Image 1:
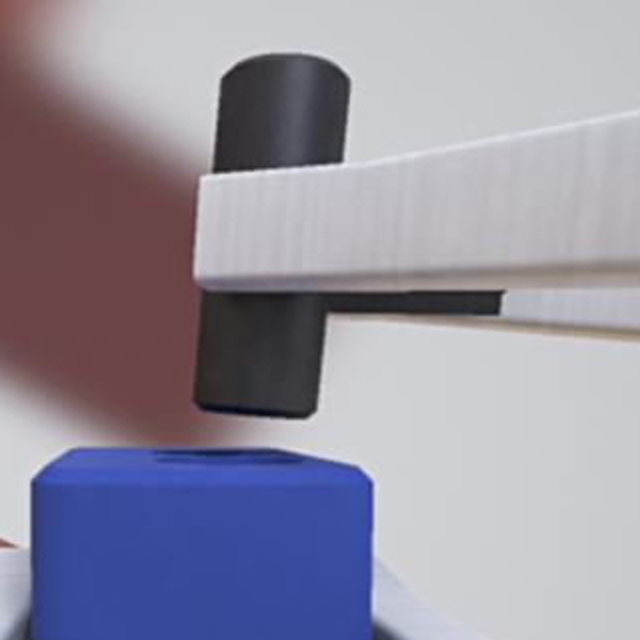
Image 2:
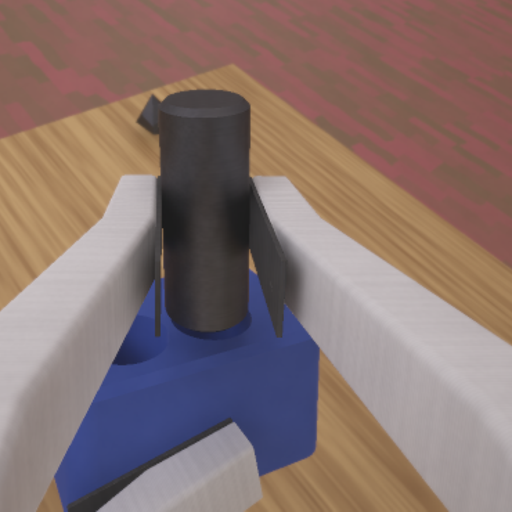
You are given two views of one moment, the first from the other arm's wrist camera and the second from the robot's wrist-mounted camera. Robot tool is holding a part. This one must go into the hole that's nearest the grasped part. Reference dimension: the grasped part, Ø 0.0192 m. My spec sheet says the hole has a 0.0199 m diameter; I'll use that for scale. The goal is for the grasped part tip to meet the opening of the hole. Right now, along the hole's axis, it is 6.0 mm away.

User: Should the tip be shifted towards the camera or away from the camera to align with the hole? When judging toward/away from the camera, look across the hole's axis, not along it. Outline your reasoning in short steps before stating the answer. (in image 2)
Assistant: Image 2: tip at (206, 309), hole at (210, 316)
Image 1: tip at (253, 415), hole at (210, 452)
Let g be the gap along the axis, d the offset away from image 2's camera, and s the offset to the right in image 2
s ≈ -1.0 mm
In image 2 it looks 1.4 mm out along the axis: 0.86 g + 0.51 d = 1.4
In image 1 it looks 6.6 mm across the axis (right is positive): -0.93 d + 0.37 s = 6.6
Solving: g = 6.1 mm, d = -7.5 mm
Final answer: away
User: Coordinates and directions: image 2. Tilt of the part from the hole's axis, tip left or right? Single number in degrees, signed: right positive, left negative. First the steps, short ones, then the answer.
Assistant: Tip at (206, 309)
50 mm back along its center line: (203, 100)
If it were straight, that would be at (206, 95)
The difference has a component of 2.3 px left
At about 4.72 px/mm, that's 2.3 / 4.72 = 0.5 mm
Its rear end leans asin(0.5 / 50) = 1° that way, so its tip points right
Final answer: +1
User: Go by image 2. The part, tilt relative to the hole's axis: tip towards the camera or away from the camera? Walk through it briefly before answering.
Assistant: Tip at (206, 309)
50 mm back along its center line: (203, 100)
If it were straight, that would be at (206, 95)
The difference has a component of 3.4 px towards the camera
At about 0.74 px/mm, that's 3.4 / 0.74 = 4.6 mm
Its rear end leans asin(4.6 / 50) = 5° that way, so its tip points away from the camera
Final answer: away
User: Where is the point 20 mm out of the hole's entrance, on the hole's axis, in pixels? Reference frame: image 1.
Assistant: (210, 326)
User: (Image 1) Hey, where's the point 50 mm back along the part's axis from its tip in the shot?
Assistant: (285, 77)
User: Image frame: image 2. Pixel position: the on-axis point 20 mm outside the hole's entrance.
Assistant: (210, 239)
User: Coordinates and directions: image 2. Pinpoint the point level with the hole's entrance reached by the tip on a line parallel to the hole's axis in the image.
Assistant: (206, 333)
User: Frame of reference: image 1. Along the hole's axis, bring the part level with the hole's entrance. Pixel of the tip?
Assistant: (252, 453)
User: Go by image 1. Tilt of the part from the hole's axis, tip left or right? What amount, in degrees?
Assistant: left, 5°
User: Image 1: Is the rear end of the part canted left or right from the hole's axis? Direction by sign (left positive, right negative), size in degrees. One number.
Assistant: -5
